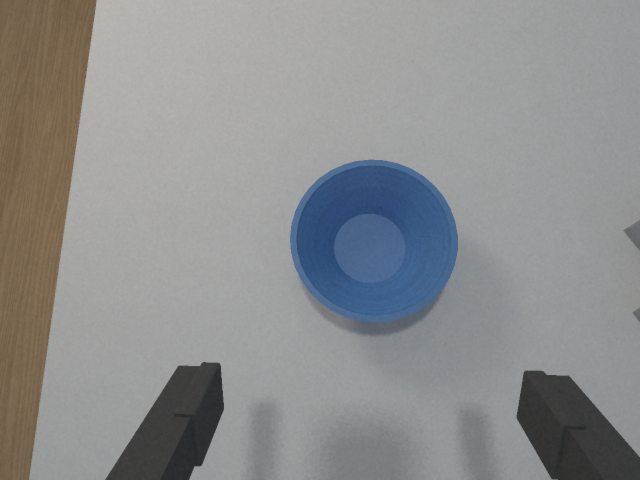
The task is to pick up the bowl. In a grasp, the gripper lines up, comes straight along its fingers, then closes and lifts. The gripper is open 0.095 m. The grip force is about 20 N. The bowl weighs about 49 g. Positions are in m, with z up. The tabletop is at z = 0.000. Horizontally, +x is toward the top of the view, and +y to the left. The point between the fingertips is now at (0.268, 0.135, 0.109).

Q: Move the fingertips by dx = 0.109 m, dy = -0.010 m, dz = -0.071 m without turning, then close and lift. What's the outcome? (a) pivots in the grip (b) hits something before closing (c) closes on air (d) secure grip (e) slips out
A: c

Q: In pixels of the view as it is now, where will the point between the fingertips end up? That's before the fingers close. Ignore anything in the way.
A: (372, 162)

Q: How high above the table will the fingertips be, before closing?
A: 0.039 m
